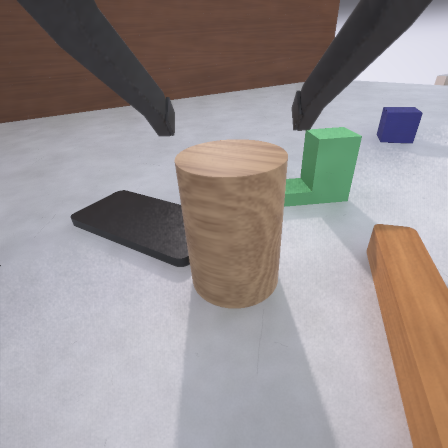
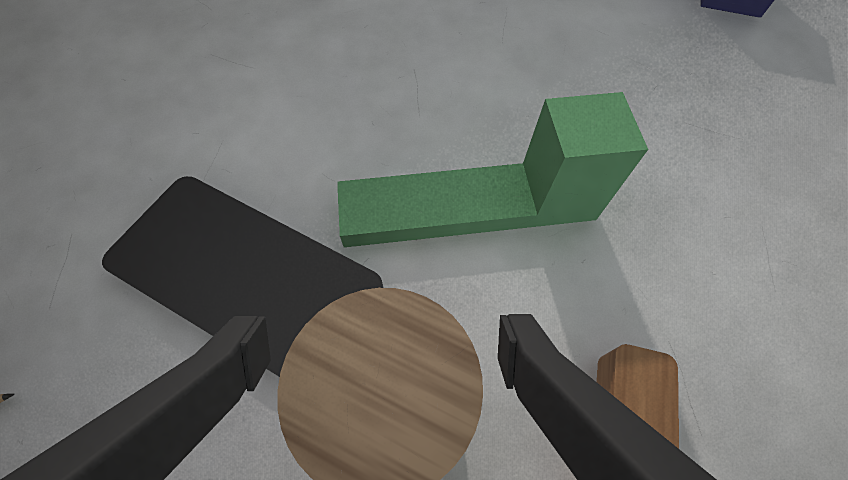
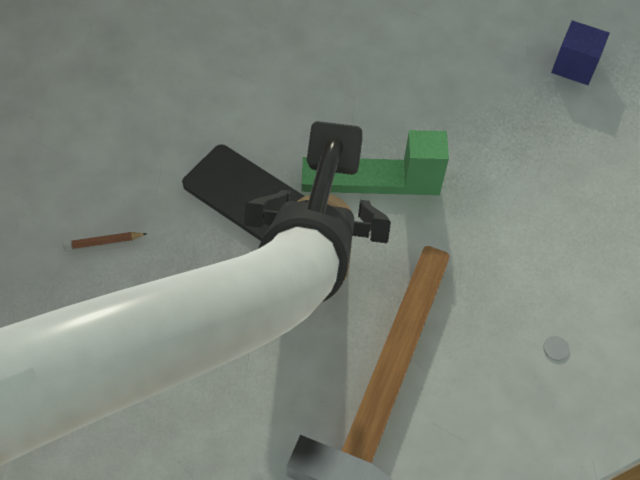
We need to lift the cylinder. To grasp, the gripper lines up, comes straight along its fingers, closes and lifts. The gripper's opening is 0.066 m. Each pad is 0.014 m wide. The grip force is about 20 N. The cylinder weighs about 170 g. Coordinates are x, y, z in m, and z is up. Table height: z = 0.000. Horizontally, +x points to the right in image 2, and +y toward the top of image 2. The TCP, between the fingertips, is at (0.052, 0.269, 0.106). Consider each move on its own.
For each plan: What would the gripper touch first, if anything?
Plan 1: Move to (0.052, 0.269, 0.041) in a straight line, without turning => The cylinder
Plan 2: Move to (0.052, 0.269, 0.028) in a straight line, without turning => The cylinder
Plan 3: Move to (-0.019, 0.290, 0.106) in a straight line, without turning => Nothing
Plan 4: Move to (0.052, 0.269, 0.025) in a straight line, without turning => The cylinder
